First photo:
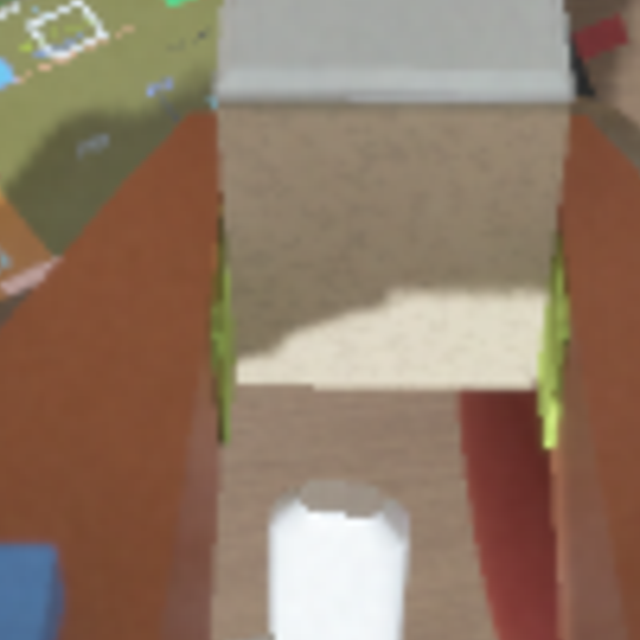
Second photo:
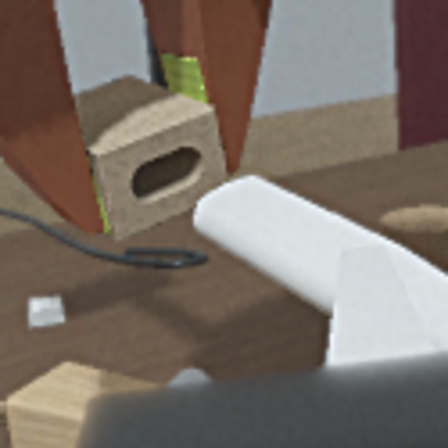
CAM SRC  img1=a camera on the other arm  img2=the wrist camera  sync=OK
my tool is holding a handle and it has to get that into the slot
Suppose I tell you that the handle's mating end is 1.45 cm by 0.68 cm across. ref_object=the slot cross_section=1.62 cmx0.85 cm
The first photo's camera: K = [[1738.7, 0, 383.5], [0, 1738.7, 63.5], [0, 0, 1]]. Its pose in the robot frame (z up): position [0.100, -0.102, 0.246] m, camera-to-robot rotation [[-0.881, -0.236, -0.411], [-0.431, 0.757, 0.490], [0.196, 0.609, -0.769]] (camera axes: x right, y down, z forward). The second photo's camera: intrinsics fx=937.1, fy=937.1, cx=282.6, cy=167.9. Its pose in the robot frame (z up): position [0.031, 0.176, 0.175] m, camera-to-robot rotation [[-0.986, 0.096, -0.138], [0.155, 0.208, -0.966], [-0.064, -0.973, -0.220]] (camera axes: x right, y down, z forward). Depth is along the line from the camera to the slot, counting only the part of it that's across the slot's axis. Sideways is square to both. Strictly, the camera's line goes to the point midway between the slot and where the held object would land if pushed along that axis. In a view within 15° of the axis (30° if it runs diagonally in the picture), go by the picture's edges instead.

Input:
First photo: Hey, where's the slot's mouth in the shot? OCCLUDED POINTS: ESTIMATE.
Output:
(386, 304)
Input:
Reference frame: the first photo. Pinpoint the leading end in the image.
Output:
(341, 498)
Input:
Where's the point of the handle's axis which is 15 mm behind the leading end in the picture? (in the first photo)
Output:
(338, 573)
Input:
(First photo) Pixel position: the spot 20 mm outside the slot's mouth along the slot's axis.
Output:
(383, 424)
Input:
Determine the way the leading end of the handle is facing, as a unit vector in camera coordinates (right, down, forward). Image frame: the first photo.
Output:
[0.04, -0.72, -0.70]
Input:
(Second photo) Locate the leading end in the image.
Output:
(218, 200)
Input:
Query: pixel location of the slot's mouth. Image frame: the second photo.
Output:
(167, 174)
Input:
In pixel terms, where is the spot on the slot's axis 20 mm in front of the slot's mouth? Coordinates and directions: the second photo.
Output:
(222, 202)
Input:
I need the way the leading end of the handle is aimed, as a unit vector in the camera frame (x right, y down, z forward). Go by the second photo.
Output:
[-0.56, -0.25, 0.79]
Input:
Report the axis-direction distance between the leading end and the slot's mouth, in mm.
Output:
27
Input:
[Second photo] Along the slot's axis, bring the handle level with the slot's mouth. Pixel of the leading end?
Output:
(144, 161)
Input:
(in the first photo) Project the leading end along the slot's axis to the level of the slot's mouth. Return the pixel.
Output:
(340, 342)
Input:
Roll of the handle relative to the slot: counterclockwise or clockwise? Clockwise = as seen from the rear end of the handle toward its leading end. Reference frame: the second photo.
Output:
counterclockwise
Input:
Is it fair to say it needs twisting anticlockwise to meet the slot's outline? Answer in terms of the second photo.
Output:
No
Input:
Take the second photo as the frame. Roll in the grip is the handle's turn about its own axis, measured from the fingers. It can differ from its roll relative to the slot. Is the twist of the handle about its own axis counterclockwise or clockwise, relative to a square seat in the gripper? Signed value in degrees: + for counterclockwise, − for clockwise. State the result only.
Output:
7
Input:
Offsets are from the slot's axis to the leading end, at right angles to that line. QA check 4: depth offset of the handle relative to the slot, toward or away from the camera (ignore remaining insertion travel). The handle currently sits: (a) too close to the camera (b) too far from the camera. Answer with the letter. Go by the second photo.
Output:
a
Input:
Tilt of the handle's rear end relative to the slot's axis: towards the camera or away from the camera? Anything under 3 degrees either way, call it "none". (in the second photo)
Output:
none
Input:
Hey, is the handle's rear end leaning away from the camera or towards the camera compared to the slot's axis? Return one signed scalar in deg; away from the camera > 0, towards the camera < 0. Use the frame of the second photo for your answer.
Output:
-1
